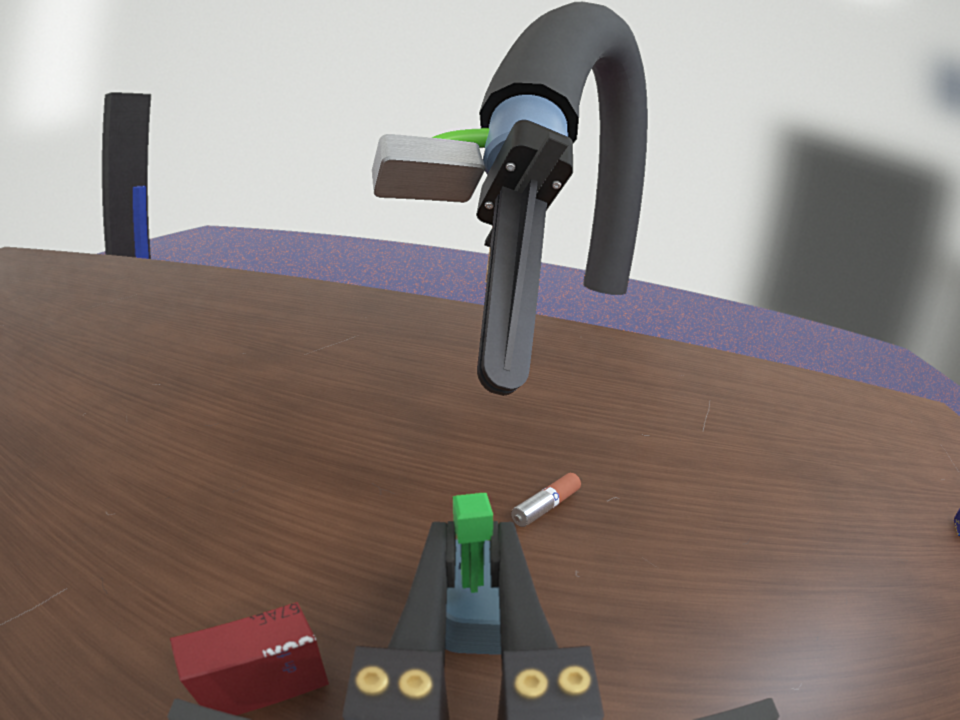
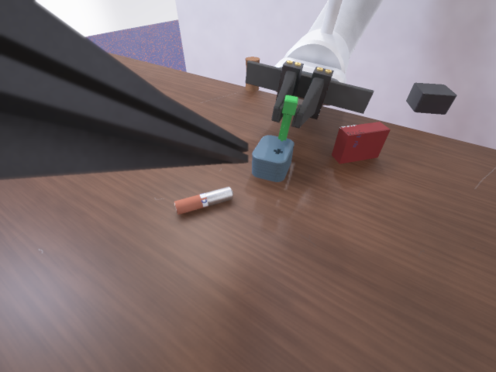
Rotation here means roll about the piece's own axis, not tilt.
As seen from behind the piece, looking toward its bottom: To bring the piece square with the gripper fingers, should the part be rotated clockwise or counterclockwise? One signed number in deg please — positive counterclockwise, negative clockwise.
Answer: -10
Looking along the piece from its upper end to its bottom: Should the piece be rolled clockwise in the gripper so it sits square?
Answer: yes
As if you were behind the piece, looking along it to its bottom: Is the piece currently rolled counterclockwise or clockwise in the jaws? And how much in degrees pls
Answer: counterclockwise, 10°
